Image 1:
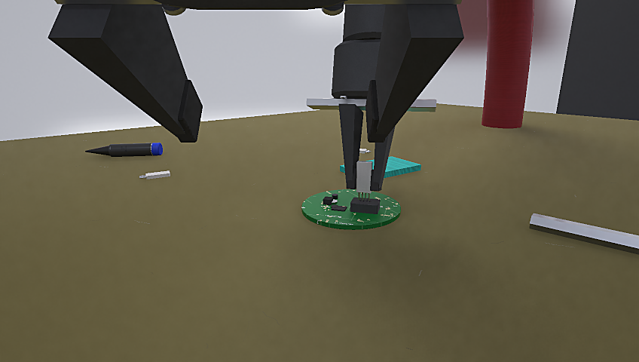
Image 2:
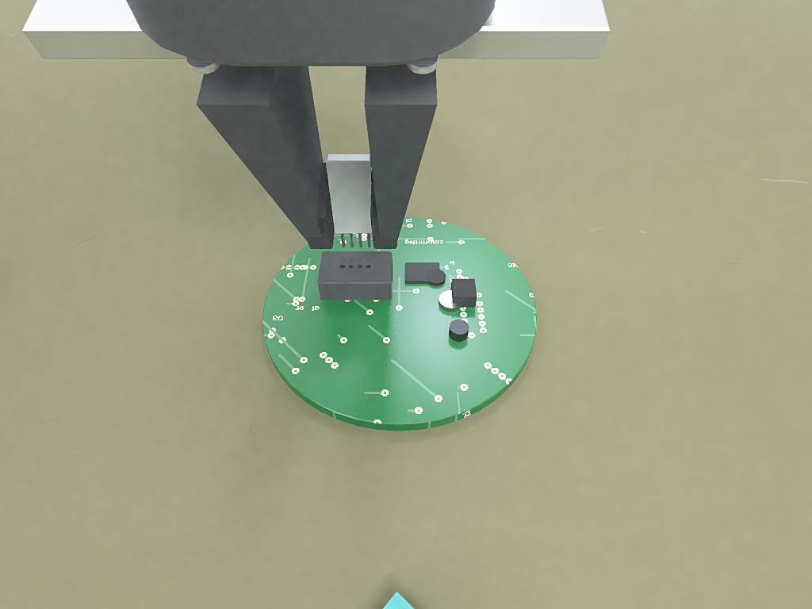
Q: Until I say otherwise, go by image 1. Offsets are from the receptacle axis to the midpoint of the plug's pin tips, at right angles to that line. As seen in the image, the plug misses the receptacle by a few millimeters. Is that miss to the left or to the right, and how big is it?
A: To the left, 1.1 mm
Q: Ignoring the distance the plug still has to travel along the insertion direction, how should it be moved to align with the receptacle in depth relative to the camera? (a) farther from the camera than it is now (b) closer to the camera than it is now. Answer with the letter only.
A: a
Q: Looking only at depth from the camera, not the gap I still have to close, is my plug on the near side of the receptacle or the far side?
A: It's on the near side.
